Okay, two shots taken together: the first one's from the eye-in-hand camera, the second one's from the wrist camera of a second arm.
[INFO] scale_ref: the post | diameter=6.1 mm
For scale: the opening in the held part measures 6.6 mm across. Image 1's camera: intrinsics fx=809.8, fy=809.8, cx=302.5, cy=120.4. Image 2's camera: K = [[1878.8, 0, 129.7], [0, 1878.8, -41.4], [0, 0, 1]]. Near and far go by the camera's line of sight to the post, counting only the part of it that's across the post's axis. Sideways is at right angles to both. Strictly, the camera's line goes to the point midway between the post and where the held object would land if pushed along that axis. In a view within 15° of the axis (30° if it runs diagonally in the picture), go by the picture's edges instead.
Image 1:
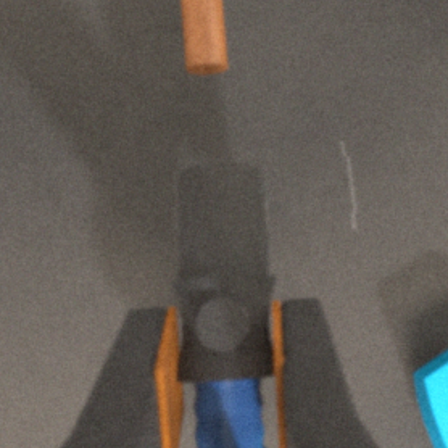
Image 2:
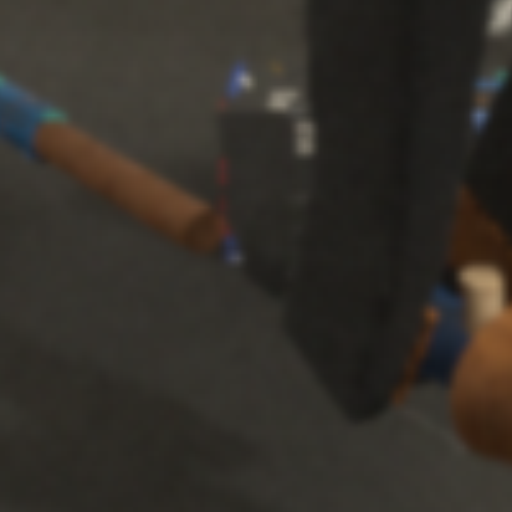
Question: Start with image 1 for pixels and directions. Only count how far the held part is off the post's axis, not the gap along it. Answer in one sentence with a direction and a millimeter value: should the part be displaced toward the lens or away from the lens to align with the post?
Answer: It should be displaced 5 mm away from the lens.

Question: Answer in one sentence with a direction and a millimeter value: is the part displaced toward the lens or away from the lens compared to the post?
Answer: It is displaced 5 mm toward the lens.

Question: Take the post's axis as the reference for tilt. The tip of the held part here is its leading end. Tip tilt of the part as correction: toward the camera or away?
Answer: As correction, the tip should be tilted 2° toward the camera.

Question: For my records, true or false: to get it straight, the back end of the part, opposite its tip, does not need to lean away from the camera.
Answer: False

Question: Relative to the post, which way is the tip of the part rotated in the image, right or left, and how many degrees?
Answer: Right, 3 degrees

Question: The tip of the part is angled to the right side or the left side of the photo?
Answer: It is angled to the right side.
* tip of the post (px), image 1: [207, 69]
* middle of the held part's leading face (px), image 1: [220, 171]
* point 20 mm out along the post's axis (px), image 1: [218, 203]
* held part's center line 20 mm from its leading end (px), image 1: [225, 318]
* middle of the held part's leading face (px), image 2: [282, 242]
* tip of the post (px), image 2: [204, 232]
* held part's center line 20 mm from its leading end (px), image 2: [381, 301]
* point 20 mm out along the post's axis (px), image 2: [298, 289]
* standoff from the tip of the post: 1.6 cm
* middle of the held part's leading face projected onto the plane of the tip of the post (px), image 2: [207, 198]
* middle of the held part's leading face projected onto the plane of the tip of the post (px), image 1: [211, 60]
